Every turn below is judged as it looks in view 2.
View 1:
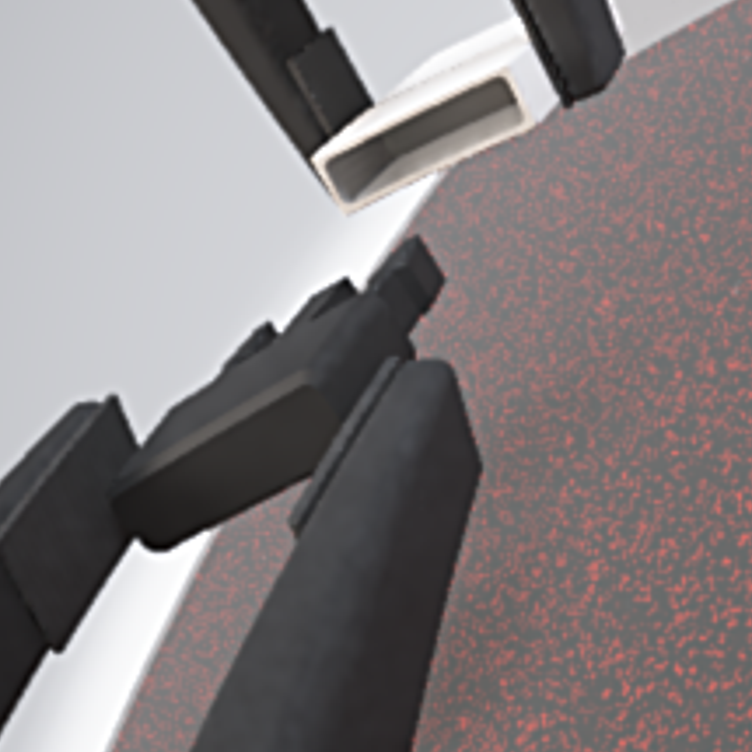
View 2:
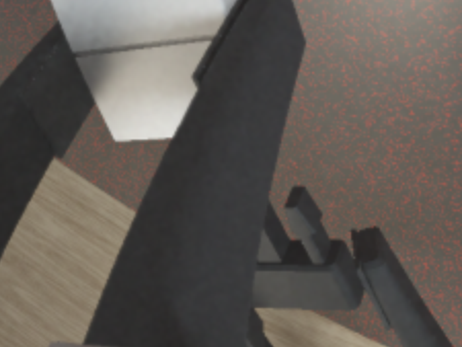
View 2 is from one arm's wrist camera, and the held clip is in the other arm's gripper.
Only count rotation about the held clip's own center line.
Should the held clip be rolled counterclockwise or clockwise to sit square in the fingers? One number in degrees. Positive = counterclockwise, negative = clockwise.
19
